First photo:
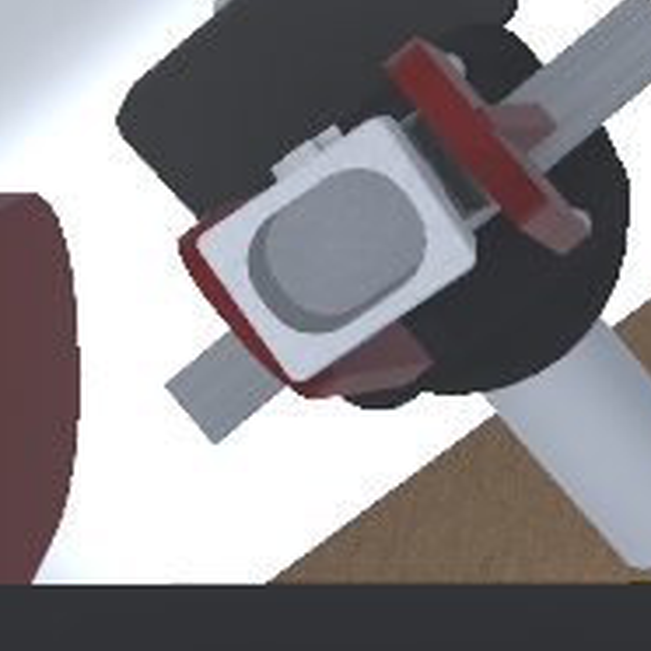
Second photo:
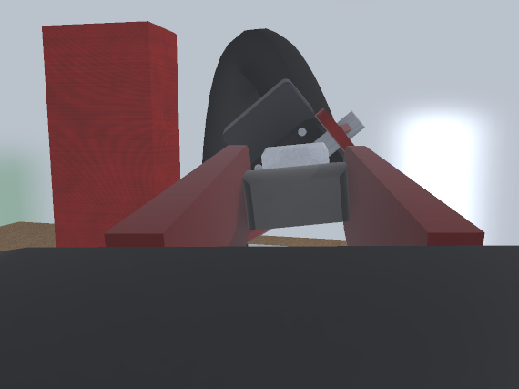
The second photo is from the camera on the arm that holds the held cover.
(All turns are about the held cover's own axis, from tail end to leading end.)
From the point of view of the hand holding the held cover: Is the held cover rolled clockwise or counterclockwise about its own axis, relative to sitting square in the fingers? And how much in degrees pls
counterclockwise, 6°
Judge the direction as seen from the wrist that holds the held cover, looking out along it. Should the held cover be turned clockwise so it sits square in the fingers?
yes
